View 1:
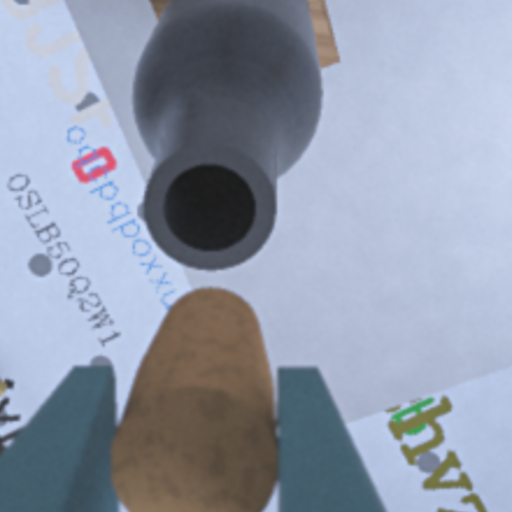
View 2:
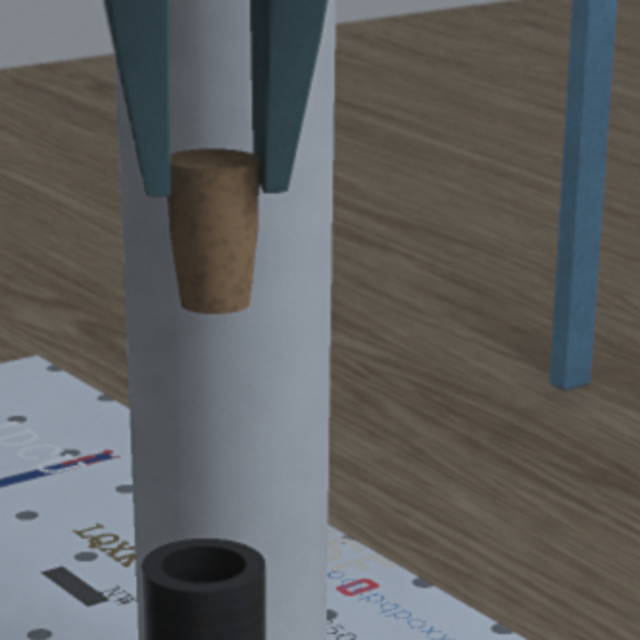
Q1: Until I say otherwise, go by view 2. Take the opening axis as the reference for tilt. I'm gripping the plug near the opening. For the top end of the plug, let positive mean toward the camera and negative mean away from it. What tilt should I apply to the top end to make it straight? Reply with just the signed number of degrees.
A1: 3
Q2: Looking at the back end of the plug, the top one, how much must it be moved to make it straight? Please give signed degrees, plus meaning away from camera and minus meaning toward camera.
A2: -3°
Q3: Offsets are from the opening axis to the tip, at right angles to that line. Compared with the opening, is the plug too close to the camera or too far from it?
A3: Too far
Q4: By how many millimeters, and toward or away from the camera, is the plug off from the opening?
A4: 4.5 mm away from the camera.
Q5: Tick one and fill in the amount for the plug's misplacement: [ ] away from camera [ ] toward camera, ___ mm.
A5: Away from camera, 4.5 mm
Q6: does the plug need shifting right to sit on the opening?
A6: no
